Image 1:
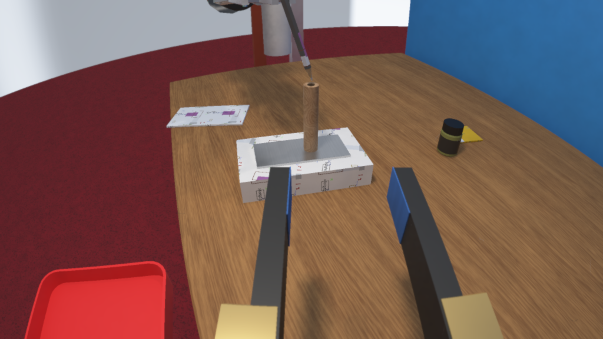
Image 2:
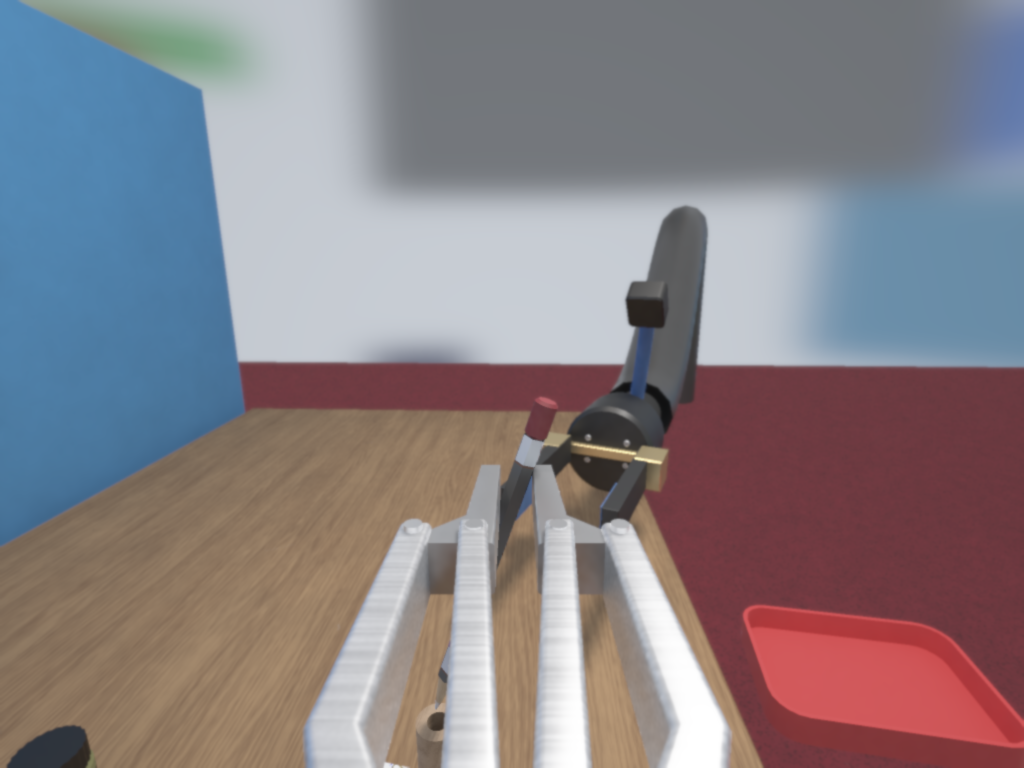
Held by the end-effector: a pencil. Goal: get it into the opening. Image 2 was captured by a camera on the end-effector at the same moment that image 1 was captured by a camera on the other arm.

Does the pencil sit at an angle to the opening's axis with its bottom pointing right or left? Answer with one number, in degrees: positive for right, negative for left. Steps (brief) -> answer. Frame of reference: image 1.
Bottom at (312, 80)
50 mm back along its center line: (297, 37)
If it were straight, that would be at (312, 33)
The difference has a component of 14.8 px left
At about 1.03 px/mm, that's 14.8 / 1.03 = 14.4 mm
Its back end leans asin(14.4 / 50) = 17° that way, so its bottom points right
Answer: 17
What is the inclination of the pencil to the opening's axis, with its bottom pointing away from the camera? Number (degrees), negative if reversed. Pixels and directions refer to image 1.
8
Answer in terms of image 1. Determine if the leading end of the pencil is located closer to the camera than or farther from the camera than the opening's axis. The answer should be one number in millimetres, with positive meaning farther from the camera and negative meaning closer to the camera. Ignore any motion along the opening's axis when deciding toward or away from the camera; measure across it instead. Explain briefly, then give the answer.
Image 1: bottom at (312, 80), opening at (311, 84)
Image 2: bottom at (435, 708), opening at (438, 721)
Let g be the gap along the axis, d the offset away from image 1's camera, and s the offset to the right in image 1
s ≈ 1.1 mm
In image 1 it looks 4.3 mm out along the axis: 0.94 g + 0.35 d = 4.3
In image 2 it looks 4.0 mm out along the axis: 0.69 g - 0.58 d + 0.43 s = 4.0
Solving: g = 4.7 mm, d = -0.4 mm
Answer: -0.4
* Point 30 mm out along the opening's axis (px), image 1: (311, 57)
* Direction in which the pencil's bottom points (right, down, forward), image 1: [0.29, 0.69, 0.66]
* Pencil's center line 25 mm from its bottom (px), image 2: (455, 654)
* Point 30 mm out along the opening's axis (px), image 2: (434, 652)
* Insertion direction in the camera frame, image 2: [0.00, 0.97, 0.24]
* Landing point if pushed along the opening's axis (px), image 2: (436, 719)
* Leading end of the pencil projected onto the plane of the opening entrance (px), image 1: (312, 84)
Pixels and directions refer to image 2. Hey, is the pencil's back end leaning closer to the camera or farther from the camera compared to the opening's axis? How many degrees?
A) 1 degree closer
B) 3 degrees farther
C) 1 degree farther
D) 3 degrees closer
D
